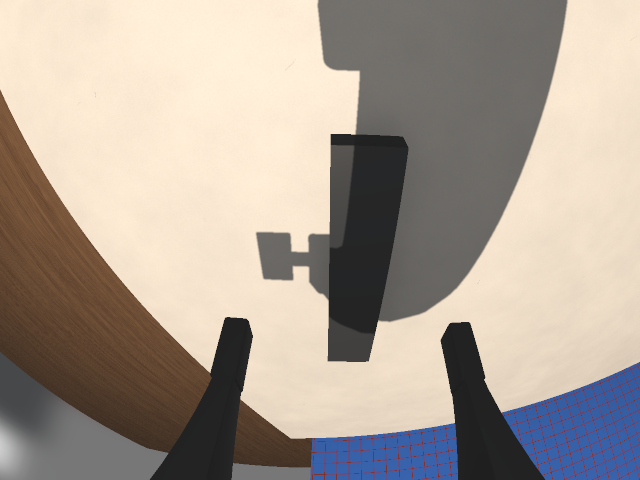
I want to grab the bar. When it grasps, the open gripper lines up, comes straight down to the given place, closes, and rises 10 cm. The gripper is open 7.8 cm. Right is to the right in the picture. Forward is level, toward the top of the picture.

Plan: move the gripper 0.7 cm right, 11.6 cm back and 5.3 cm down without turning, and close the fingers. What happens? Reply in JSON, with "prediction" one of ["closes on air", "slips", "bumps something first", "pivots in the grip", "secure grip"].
{"prediction": "secure grip"}

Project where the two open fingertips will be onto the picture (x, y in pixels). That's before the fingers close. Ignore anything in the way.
(295, 354) and (395, 356)
